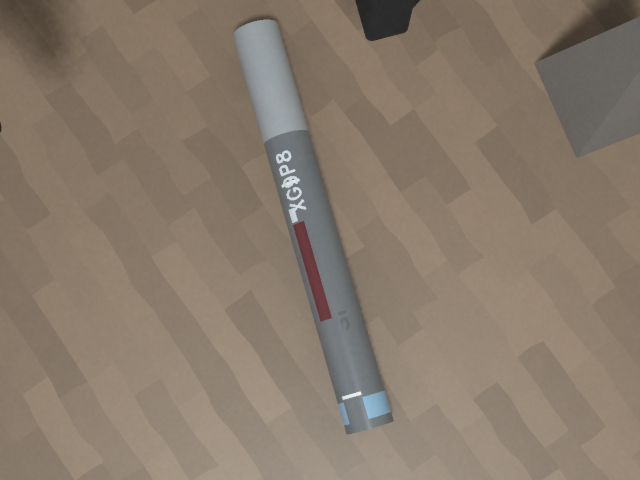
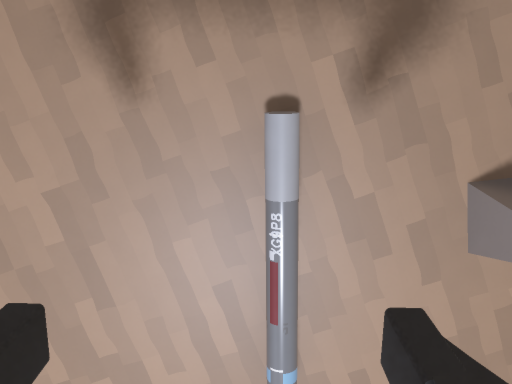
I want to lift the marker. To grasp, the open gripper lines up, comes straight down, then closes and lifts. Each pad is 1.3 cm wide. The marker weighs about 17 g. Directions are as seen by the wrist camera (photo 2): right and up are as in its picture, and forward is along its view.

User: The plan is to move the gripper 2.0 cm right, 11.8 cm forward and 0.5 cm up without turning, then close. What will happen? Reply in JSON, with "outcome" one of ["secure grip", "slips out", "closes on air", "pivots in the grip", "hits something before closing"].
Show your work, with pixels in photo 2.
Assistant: Open fingertips: (192, 252) and (359, 254)
Their height above the table: 0.8 cm
Way in: clear.
The fingers overlap it by 0.9 cm from their tips.
Width at the pads: 1.6 cm
Once gripped, the pads press on it head-on.
Weight: about 17 g
Center of mass: (281, 256), 0.1 cm horizontally from the middle of where it's gripped
The pads can hold that.
Answer: {"outcome": "secure grip"}

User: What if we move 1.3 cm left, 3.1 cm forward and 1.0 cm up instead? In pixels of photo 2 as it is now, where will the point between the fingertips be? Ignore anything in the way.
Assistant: (182, 272)

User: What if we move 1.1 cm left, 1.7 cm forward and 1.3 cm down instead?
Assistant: (182, 363)
